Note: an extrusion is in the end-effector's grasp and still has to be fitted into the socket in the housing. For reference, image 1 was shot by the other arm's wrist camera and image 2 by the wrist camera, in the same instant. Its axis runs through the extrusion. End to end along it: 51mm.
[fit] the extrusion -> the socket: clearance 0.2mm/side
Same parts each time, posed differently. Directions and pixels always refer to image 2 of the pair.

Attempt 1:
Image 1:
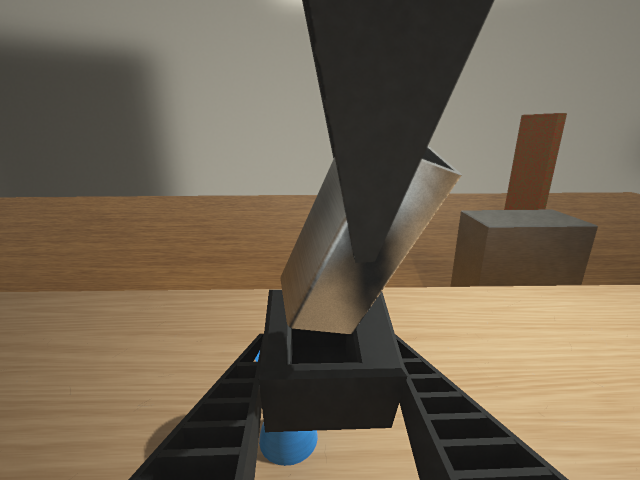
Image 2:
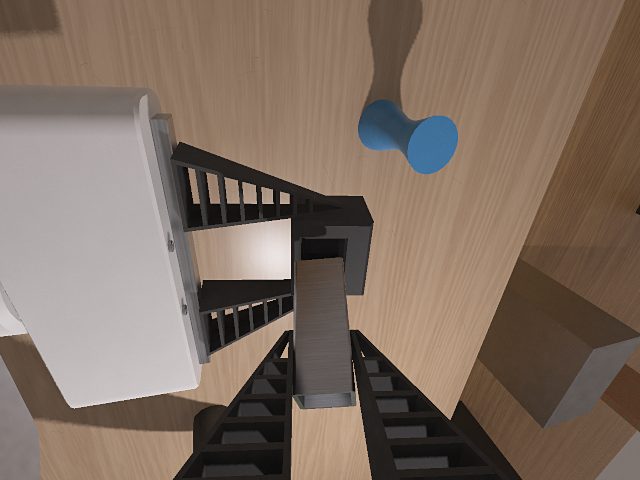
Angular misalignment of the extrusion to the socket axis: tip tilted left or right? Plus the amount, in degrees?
Right, 3°
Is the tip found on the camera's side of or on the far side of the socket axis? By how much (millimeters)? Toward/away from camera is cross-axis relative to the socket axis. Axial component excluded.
Camera's side, 3 mm
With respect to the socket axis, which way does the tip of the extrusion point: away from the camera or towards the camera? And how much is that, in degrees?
Towards, 20°
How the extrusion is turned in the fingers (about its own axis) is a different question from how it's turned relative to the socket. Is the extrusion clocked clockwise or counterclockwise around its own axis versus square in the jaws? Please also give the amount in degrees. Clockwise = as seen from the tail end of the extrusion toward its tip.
Counterclockwise, 9°
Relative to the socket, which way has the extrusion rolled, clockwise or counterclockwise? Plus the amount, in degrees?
Counterclockwise, 9°
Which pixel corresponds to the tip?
[320, 272]
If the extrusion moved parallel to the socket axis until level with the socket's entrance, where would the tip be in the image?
[318, 253]

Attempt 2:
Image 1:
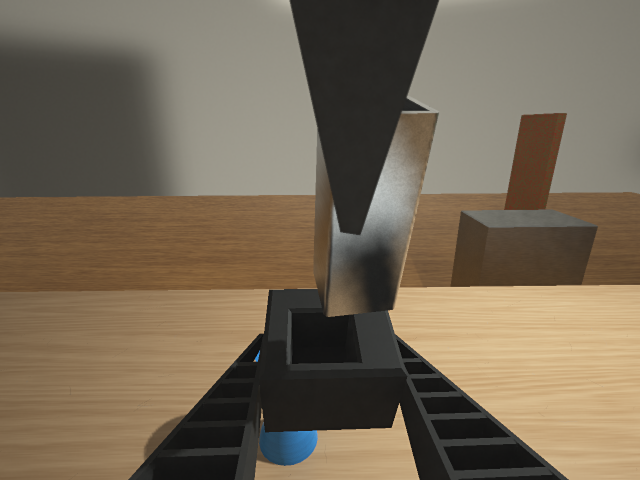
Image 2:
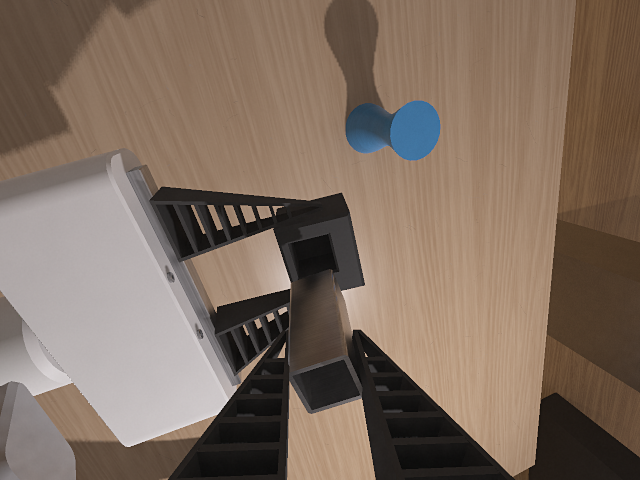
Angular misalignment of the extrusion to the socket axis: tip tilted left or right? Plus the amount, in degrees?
0°
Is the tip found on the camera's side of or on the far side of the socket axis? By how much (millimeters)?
Far side, 8 mm
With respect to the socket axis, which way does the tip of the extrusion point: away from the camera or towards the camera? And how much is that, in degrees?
0°
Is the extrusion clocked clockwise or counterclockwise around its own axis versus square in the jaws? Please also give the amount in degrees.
Counterclockwise, 23°
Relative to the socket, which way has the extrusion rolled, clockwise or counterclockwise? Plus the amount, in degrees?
Counterclockwise, 7°
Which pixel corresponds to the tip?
[318, 293]
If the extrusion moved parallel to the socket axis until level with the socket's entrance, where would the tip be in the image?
[316, 270]
